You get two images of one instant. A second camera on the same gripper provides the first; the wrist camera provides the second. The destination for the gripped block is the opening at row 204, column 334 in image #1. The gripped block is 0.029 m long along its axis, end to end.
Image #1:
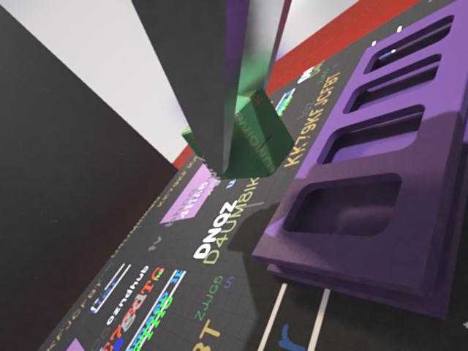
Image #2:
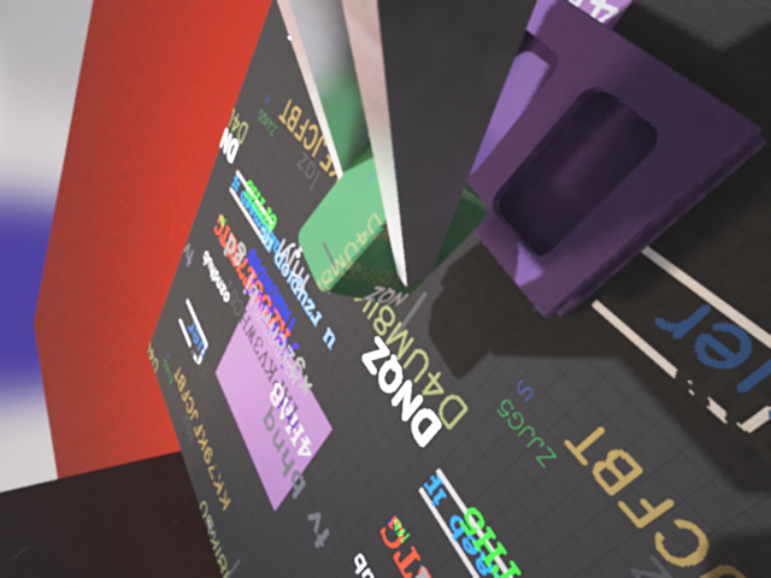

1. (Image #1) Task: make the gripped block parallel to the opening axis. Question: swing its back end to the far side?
yes

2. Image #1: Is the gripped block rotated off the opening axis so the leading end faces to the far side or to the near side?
far side

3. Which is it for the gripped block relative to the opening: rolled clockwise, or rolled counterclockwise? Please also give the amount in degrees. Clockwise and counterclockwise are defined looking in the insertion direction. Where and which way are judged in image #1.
0.3° clockwise

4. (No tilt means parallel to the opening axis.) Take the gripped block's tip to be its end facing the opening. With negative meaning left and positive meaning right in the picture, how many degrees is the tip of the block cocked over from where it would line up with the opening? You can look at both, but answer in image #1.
-8.0°

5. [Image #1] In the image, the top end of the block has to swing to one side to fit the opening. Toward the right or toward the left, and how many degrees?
Toward the left, 8.0°

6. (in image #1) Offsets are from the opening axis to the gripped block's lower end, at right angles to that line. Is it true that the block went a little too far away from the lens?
Yes

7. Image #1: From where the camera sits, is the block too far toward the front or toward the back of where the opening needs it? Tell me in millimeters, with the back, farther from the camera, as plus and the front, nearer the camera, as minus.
+34.9 mm
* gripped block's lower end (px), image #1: (252, 162)
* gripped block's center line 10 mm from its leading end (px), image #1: (241, 145)
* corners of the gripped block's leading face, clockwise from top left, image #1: (239, 152), (296, 142), (271, 177), (214, 179)
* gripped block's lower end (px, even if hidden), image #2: (422, 237)
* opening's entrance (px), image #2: (564, 174)
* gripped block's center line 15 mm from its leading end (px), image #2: (388, 224)
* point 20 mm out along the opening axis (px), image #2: (530, 158)
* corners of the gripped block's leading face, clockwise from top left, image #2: (450, 164), (490, 213), (395, 308), (367, 257)
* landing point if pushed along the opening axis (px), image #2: (462, 243)
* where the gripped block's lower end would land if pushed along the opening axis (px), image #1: (279, 191)

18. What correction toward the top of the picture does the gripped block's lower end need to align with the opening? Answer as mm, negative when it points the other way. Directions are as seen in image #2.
27.1

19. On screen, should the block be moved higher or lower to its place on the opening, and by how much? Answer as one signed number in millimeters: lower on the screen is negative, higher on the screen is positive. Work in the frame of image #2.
+27.1 mm
